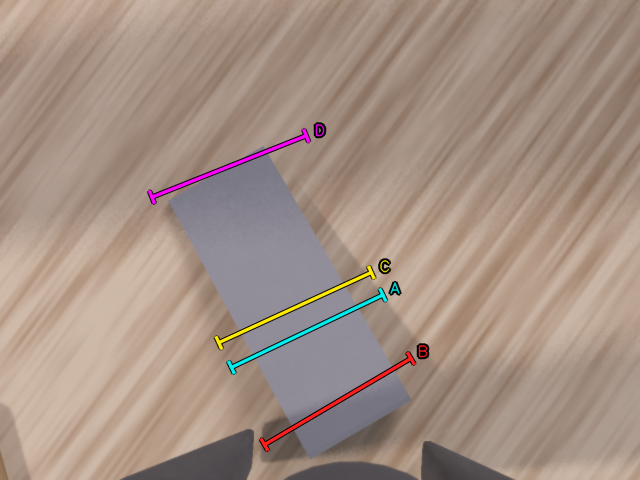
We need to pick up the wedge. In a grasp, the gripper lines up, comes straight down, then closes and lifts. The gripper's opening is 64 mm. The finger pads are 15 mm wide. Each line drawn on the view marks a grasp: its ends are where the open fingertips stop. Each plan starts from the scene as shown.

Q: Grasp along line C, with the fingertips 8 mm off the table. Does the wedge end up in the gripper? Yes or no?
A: Yes

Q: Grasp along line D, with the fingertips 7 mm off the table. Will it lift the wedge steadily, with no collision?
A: No.
